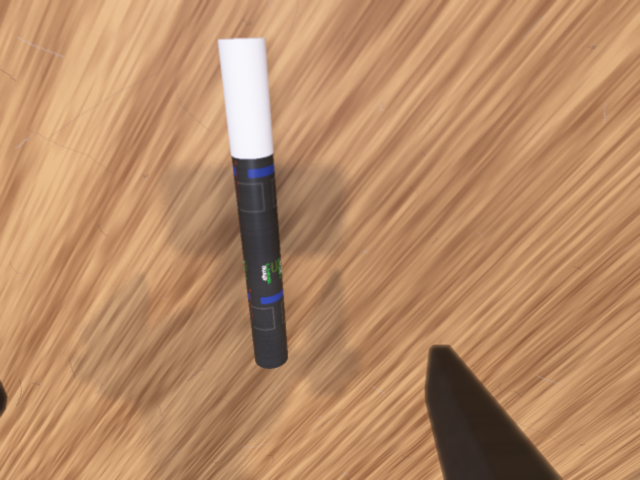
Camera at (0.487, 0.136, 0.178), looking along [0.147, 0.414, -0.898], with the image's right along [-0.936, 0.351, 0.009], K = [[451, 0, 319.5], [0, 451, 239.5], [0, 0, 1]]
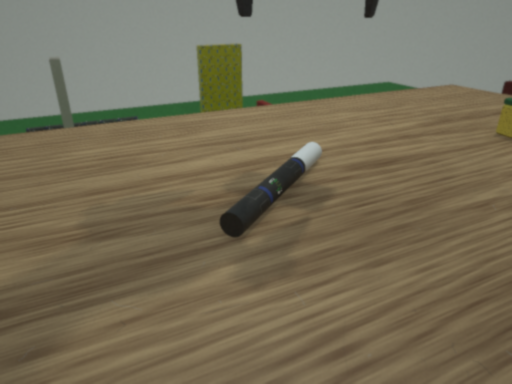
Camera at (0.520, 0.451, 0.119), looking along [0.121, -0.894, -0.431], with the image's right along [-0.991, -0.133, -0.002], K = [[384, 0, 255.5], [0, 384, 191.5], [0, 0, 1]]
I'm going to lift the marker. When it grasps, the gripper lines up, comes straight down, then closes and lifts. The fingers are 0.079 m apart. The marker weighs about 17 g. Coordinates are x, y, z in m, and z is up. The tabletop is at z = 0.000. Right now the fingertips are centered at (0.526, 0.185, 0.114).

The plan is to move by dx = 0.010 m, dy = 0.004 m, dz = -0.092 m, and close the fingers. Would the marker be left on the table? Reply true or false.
true

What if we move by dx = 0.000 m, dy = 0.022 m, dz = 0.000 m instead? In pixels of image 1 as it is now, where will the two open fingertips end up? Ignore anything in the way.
(67, 452) and (453, 445)

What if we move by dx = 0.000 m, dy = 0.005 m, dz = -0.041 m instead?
(105, 281) and (397, 276)
